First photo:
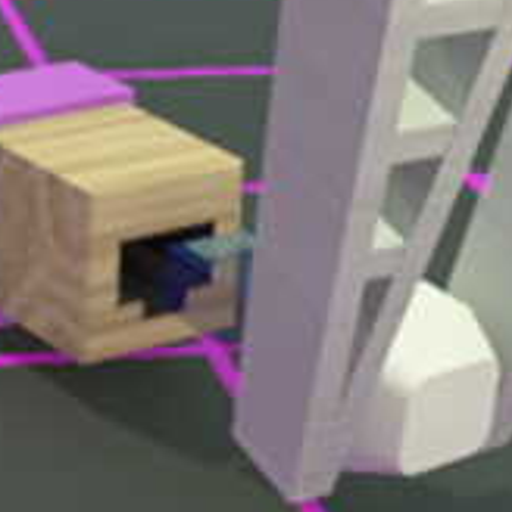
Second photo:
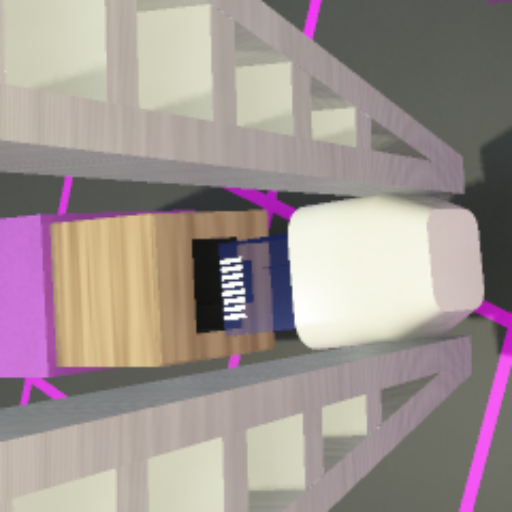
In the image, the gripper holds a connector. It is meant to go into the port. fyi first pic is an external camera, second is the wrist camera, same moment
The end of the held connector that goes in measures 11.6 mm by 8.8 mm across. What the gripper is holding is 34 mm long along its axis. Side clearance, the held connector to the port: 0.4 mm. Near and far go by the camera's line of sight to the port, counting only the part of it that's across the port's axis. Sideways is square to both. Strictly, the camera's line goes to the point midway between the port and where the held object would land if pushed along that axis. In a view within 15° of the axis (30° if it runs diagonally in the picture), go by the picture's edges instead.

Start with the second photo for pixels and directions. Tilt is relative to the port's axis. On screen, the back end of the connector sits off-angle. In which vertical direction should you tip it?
Down
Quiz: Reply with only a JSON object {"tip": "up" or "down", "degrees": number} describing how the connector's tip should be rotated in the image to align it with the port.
{"tip": "up", "degrees": 4}
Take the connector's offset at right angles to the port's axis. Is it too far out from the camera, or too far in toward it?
Too far in toward the camera, 2.7 mm.
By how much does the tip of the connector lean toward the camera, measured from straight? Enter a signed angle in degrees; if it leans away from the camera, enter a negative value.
5°
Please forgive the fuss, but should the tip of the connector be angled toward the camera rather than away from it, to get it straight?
No
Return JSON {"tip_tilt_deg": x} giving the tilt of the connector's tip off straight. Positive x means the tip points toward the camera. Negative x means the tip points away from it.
{"tip_tilt_deg": 5}
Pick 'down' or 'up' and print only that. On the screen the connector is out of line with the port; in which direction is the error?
down
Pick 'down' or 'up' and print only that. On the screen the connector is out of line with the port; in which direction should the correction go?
up
